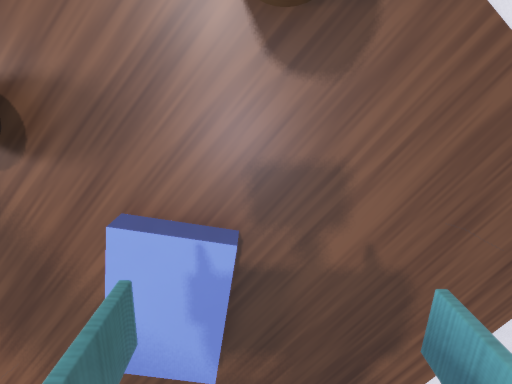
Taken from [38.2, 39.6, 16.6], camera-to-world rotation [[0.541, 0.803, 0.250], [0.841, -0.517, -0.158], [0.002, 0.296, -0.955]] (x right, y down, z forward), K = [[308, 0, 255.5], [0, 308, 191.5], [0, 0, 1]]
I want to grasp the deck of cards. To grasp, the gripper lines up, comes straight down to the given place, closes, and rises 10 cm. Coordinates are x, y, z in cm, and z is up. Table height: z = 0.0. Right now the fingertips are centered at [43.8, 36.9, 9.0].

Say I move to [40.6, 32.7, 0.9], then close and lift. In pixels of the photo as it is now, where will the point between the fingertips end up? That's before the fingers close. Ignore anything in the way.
[172, 207]

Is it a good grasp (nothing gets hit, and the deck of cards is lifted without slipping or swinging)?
No
